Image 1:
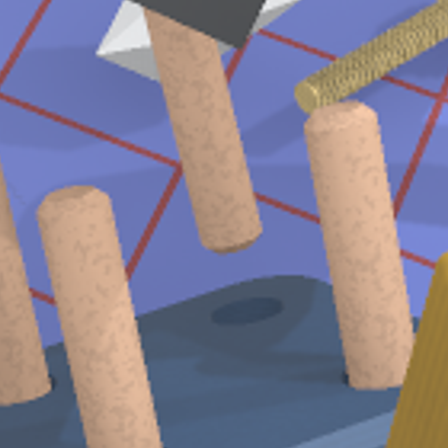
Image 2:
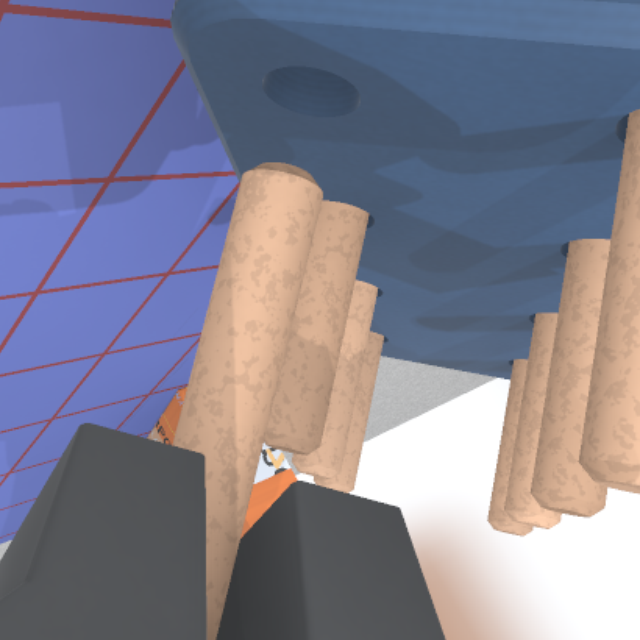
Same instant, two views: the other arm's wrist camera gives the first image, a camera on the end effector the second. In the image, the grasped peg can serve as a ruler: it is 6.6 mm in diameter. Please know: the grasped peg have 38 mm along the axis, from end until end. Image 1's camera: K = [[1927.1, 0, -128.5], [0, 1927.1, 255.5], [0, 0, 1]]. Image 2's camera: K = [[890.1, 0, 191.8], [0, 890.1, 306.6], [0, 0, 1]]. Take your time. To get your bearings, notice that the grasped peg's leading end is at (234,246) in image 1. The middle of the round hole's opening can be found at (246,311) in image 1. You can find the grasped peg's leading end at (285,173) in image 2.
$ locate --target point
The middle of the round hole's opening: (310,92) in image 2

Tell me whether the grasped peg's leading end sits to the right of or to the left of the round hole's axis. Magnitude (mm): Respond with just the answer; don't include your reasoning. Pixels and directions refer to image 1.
0.0 mm
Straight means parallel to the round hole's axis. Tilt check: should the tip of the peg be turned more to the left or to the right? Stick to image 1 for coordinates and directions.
left
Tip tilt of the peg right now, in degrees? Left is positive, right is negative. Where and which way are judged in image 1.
-3°
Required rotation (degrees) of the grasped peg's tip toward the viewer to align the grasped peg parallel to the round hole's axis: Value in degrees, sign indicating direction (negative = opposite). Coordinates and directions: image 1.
0
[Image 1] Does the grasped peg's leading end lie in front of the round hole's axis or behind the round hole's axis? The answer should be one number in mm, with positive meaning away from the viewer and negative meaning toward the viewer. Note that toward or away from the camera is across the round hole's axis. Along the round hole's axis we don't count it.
0.5
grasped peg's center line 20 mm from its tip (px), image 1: (190,67)
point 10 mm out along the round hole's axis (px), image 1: (229,223)
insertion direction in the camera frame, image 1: [0.23, 0.94, 0.26]
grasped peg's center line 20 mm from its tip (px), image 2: (223,420)
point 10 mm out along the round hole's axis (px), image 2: (284,207)
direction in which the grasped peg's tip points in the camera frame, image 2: [0.25, -0.95, 0.17]
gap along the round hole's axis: 7.3 mm
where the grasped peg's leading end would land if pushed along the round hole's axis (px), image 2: (305,91)
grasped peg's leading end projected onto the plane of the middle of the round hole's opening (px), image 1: (246,309)
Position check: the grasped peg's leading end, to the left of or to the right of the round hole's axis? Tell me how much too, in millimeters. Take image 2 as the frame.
left, 0.5 mm
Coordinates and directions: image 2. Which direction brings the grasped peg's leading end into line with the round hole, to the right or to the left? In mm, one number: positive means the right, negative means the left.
0.5
